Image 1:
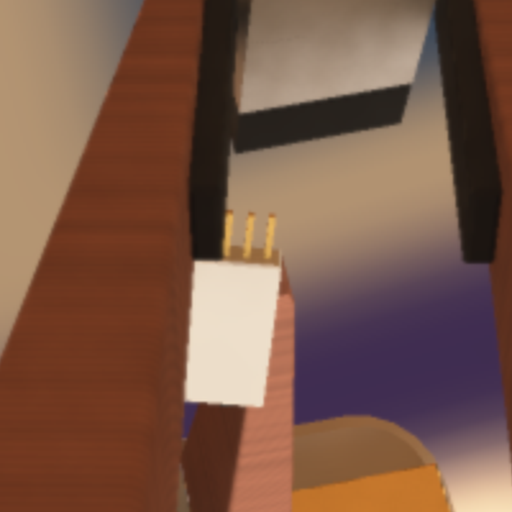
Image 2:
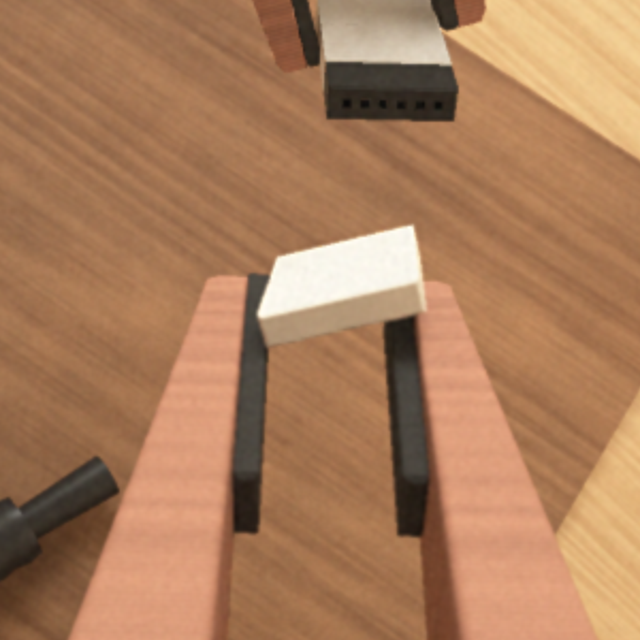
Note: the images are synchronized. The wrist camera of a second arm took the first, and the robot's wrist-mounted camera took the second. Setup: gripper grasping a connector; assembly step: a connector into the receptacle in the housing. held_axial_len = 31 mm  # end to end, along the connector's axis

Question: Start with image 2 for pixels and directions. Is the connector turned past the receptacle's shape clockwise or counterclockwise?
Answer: counterclockwise
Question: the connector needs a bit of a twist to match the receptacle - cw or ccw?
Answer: cw
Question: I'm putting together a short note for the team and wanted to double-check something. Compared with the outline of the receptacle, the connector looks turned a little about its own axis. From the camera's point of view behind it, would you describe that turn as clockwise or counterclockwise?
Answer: Counterclockwise
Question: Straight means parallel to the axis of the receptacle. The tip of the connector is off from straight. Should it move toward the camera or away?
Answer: toward
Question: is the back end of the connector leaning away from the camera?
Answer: no
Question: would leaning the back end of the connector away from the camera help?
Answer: yes
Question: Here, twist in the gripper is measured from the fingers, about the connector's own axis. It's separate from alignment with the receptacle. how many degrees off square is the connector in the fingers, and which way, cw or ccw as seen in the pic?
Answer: 16° ccw
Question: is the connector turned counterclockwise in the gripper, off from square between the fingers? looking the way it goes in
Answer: yes
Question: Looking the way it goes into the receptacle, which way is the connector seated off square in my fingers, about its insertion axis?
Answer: Counterclockwise
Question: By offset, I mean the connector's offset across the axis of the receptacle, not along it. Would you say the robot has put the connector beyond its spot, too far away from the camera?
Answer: Yes
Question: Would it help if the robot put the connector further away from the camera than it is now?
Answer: No
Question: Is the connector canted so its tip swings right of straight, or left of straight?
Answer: Right
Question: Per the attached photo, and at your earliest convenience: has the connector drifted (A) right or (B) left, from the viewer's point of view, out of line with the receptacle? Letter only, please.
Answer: B
